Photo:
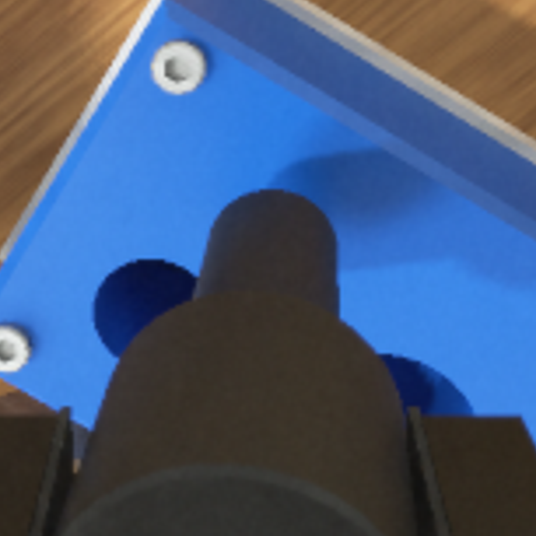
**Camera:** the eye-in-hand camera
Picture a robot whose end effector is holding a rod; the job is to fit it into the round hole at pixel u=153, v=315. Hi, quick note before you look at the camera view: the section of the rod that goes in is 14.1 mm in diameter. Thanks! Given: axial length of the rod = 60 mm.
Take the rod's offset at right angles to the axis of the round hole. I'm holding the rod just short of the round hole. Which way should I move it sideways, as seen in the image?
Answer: Left.

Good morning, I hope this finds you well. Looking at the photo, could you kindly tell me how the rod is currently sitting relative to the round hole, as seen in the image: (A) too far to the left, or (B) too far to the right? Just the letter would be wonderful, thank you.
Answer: B

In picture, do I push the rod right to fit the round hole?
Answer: No

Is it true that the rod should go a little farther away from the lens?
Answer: Yes

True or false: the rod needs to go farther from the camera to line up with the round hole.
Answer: True
